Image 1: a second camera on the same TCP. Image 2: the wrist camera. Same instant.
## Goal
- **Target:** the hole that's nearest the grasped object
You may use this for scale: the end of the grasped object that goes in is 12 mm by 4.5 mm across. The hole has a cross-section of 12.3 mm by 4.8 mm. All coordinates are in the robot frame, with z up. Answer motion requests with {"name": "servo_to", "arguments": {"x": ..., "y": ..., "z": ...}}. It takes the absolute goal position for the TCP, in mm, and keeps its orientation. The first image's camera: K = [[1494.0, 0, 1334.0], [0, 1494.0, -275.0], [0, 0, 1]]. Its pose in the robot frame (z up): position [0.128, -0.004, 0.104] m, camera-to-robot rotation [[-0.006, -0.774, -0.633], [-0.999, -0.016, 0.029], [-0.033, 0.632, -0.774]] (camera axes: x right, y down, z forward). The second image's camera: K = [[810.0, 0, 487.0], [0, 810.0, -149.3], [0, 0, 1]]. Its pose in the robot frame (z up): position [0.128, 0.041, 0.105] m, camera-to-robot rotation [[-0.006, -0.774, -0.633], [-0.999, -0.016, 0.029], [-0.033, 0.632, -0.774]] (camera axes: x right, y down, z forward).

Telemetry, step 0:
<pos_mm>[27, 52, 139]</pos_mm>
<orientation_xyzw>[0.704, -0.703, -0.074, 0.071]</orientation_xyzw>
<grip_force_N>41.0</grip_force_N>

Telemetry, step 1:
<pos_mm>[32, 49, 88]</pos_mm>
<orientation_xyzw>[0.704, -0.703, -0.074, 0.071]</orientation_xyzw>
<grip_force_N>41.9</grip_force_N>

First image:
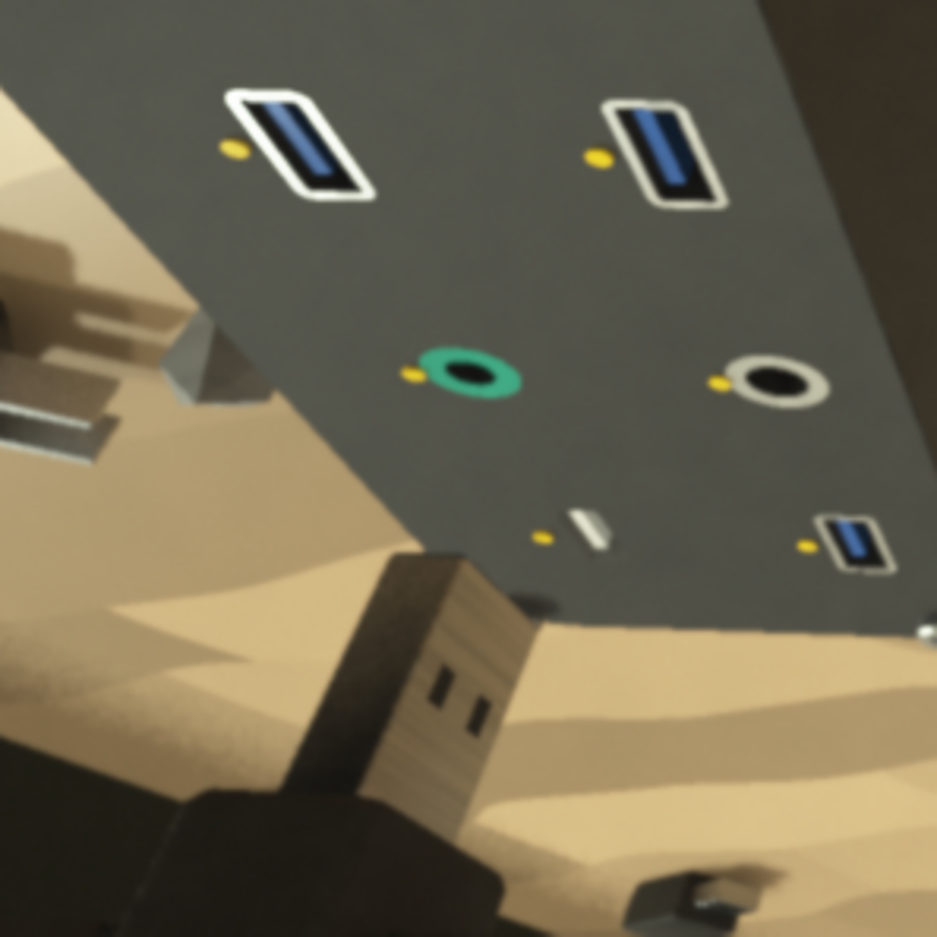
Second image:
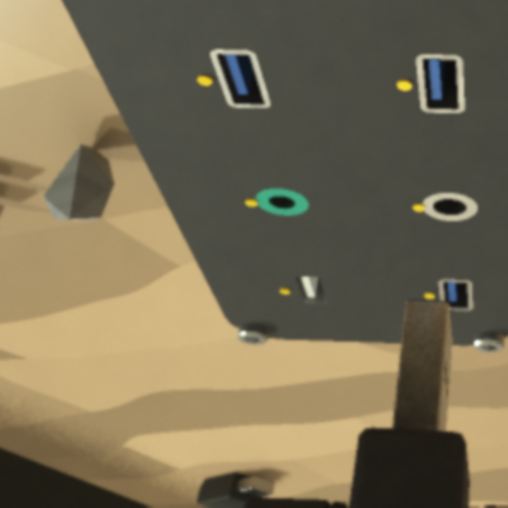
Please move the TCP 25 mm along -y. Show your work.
Now at [32, 49, 88]
Move by [0, -25, 0]
x: 32 + 0 = 32
y: 49 - 25 = 24
z: 88 + 0 = 88
=> {"name": "servo_to", "arguments": {"x": 32, "y": 24, "z": 88}}
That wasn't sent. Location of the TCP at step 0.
[27, 52, 139]
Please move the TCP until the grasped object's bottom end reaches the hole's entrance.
{"name": "servo_to", "arguments": {"x": 29, "y": 50, "z": 56}}
